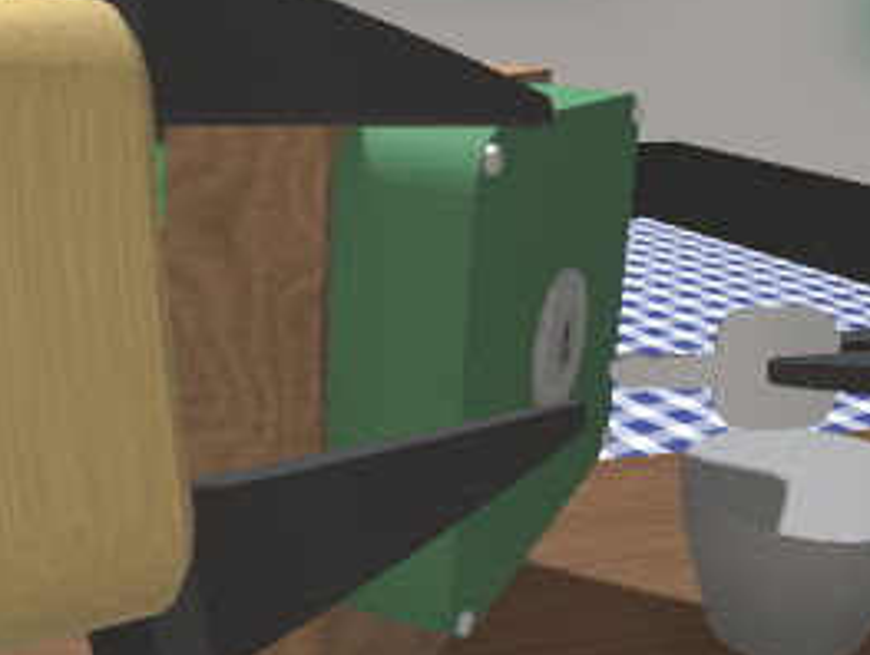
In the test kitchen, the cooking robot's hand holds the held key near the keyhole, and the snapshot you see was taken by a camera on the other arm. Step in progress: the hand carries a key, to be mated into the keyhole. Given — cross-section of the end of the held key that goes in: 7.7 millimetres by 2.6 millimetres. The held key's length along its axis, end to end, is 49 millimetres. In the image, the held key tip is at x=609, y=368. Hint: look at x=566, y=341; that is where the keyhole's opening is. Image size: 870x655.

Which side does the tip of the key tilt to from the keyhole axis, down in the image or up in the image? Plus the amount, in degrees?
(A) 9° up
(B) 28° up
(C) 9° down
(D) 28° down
C
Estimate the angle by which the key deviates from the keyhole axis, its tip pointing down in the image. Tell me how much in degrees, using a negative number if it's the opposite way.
+9
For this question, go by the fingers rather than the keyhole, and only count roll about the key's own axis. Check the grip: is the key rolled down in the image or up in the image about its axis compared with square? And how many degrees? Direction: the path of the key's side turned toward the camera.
Unclear from this view: probably between 5° up and 38° down. A closer look or another angle would help.
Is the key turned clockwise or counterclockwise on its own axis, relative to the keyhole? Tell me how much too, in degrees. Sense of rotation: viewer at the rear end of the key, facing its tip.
Hard to tell from this view: probably between 32° clockwise and 11° counterclockwise. A closer look or another angle would help.
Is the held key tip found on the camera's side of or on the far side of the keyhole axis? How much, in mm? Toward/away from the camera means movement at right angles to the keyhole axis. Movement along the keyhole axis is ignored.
Can't tell exactly from this view: probably between 5.0 mm to the camera's side and 7.0 mm to the far side. A closer look or another angle would help.
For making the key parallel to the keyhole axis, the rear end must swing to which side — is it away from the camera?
No
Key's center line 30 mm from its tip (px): x=750, y=368
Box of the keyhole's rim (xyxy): [562, 321, 569, 362]
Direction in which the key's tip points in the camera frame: [-1.00, -0.01, -0.02]
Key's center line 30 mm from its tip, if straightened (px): x=750, y=392
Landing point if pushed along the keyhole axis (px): x=564, y=360
